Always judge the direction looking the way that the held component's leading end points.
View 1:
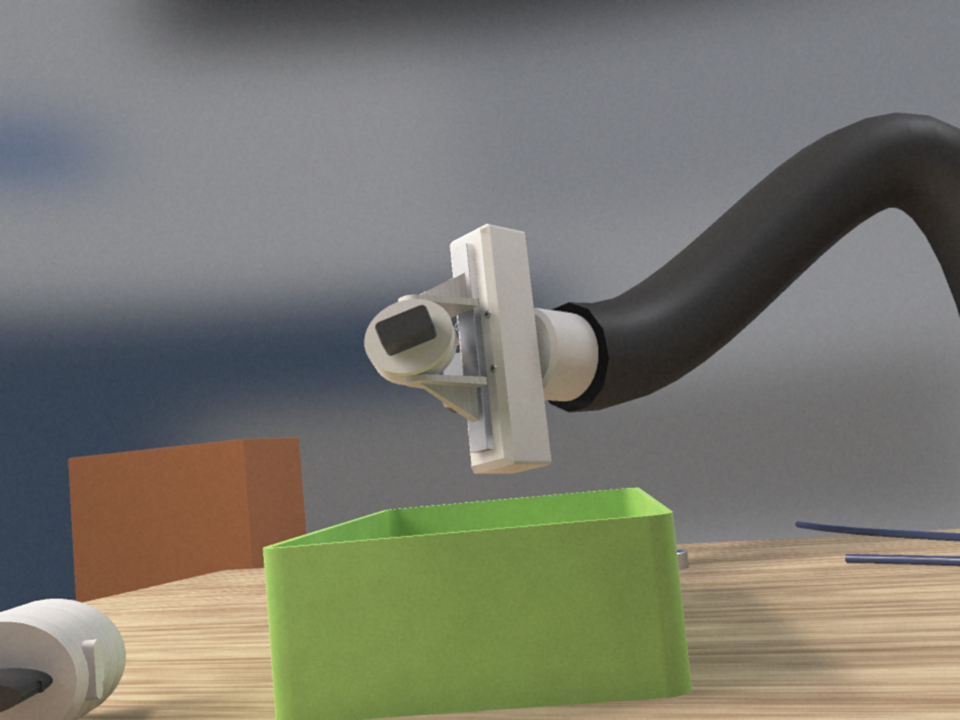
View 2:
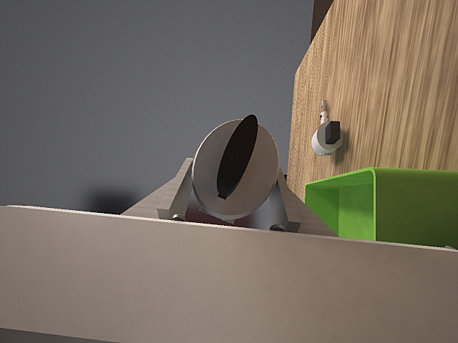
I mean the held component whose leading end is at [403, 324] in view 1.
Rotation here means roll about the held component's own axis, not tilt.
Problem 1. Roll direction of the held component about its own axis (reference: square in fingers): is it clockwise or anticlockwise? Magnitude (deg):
17 deg clockwise
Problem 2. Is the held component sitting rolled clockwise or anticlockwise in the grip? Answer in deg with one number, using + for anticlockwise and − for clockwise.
-17
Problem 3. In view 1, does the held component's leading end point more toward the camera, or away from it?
toward
